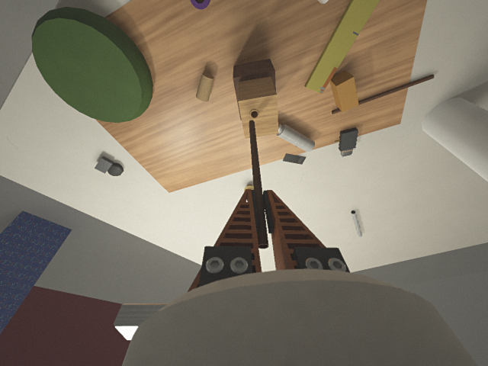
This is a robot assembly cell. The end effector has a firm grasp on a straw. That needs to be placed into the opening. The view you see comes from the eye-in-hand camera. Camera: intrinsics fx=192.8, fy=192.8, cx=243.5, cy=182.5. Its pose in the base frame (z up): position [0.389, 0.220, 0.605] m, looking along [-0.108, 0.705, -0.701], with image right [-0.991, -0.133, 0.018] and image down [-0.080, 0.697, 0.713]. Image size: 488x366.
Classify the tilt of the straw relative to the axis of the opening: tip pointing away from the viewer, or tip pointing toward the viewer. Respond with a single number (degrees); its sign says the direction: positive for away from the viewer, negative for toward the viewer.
0
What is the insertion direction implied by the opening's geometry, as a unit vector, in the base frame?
[0.00, 0.00, -1.00]
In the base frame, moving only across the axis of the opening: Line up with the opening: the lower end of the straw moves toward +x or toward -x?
-x
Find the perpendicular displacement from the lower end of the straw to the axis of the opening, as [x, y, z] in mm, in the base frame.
[-1.8, -6.2, 0.0]
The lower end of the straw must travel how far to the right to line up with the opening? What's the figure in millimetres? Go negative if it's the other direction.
3
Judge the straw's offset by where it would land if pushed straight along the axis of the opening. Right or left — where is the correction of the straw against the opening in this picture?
Right
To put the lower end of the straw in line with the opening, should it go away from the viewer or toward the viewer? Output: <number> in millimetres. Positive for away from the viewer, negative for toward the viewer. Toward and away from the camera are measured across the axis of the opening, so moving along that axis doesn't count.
-6
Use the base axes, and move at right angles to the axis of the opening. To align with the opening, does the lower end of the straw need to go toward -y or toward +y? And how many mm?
-y, 6 mm
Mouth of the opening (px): [254, 114]
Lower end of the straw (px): [251, 122]
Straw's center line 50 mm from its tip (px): [254, 155]
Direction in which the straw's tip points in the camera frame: [-0.02, -0.71, 0.70]
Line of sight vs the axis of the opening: 26°
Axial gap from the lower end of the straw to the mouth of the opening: 4 mm
